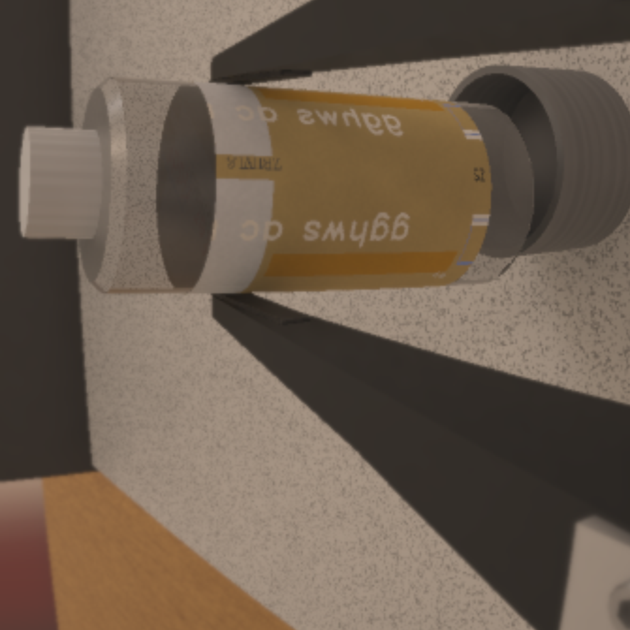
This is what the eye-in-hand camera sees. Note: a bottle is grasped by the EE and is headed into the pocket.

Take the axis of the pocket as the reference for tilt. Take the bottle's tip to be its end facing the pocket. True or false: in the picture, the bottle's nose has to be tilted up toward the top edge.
True
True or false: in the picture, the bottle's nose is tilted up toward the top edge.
False
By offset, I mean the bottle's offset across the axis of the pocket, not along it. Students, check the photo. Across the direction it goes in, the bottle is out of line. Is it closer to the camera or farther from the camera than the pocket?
Closer
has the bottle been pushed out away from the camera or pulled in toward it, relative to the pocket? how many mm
pulled in toward the camera, 4.7 mm
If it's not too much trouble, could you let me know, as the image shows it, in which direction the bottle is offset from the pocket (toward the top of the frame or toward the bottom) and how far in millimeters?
Toward the bottom of the frame, 7.0 mm
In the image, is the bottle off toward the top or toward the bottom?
Bottom
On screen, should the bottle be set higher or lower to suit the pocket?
higher
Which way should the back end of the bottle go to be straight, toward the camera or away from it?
Toward the camera, by 4.9°.
